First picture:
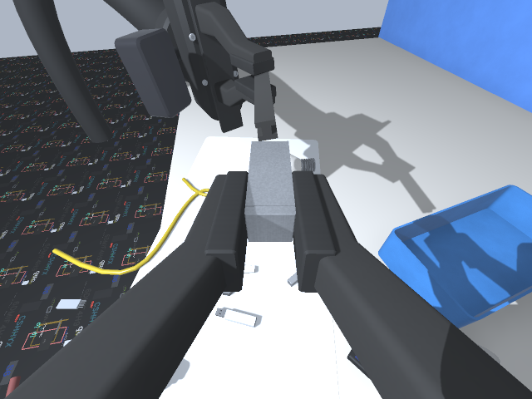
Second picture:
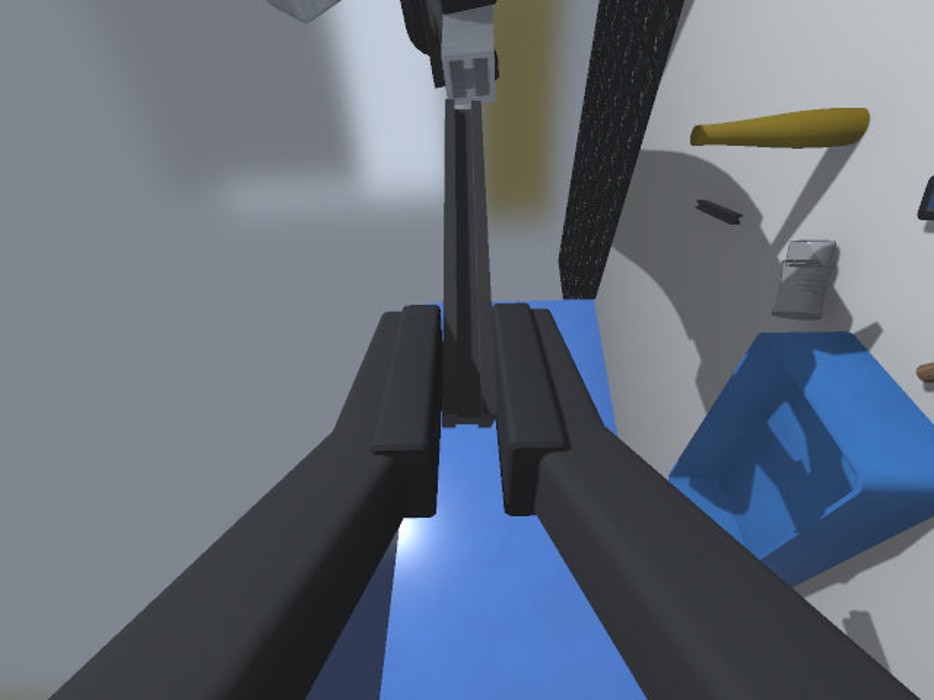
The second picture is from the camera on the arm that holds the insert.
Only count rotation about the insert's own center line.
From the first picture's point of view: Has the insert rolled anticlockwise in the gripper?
Yes

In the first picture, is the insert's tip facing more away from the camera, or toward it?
Toward

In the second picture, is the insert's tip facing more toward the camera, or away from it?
Away
